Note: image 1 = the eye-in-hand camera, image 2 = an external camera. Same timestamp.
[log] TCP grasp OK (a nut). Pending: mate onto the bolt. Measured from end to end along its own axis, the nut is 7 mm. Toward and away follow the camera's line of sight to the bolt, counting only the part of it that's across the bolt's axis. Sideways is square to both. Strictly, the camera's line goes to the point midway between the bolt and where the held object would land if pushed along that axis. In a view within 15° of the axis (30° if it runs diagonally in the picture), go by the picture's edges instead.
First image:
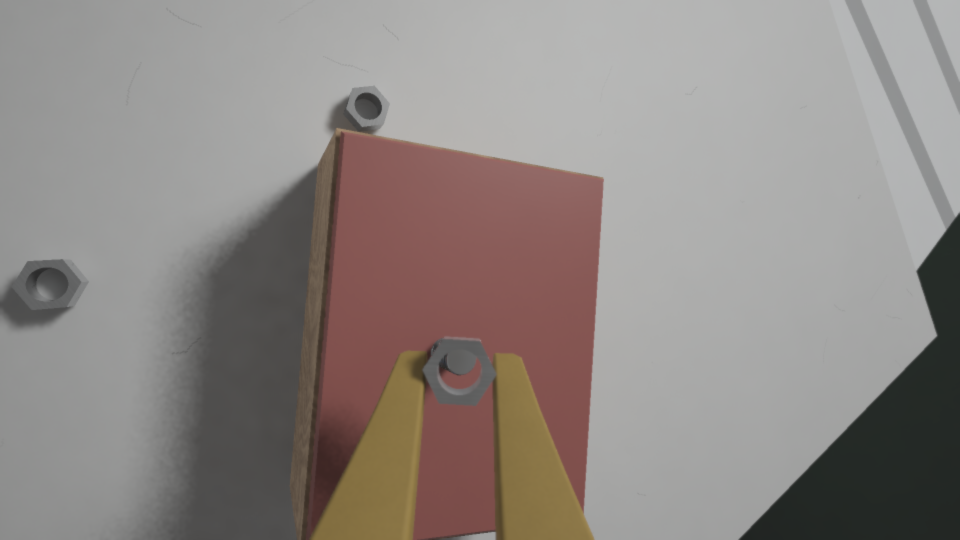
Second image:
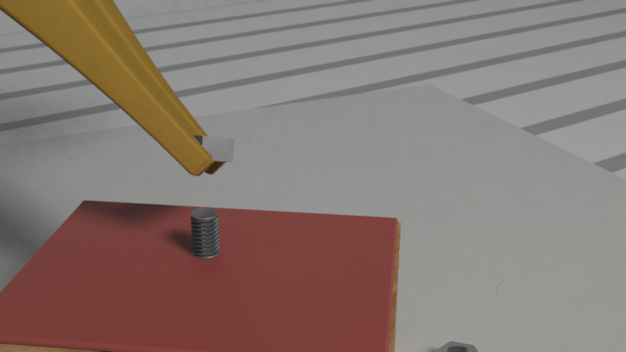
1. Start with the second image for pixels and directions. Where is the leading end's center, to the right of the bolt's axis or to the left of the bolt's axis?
Right

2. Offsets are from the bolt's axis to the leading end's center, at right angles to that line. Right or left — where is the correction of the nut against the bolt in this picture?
Left

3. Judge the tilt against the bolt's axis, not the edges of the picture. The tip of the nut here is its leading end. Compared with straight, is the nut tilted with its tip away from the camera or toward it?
It's tilted with its tip toward the camera.

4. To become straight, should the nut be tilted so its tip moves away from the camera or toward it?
It should be tilted so its tip moves away from the camera.

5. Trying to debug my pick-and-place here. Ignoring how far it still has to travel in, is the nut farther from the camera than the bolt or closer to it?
Farther

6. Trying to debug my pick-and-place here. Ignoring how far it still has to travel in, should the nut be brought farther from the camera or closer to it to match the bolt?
Closer

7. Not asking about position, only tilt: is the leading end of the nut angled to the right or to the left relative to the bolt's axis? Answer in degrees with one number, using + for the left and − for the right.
7

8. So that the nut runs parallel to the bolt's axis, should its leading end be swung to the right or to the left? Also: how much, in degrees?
Right, 7°

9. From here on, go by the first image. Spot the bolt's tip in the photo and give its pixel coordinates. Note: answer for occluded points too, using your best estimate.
[462, 359]

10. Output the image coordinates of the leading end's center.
[459, 367]

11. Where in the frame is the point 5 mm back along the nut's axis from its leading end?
[459, 370]

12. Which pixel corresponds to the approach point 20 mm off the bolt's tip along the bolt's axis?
[497, 374]

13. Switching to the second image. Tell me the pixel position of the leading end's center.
[207, 160]

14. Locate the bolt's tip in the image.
[204, 212]

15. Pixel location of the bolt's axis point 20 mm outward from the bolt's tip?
[200, 145]

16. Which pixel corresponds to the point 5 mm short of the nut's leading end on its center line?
[208, 142]

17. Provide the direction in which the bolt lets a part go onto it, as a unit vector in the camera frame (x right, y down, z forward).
[0.00, 0.92, 0.38]

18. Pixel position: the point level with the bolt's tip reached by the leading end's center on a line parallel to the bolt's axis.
[209, 204]

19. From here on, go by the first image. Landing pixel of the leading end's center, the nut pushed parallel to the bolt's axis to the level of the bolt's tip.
[439, 358]
